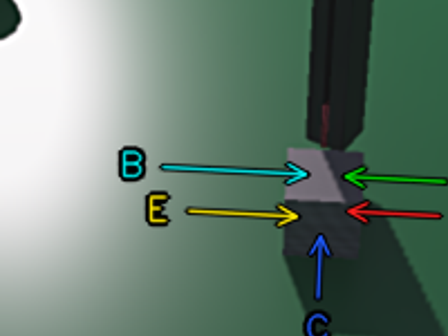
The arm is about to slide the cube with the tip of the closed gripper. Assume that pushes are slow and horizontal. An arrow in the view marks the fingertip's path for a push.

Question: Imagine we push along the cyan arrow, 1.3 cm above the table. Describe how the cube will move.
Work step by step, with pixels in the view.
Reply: The push goes from (162, 167) to (305, 174).
In the view, it goes mostly right.
The center of mass is at (323, 203). Projected to the push's height, it's at (323, 196).
The push's line passes above the center of mass.
Pushing right, above the center of mass, turns it clockwise.
Answer: It slides, and turns clockwise by about 35° (seen from above).
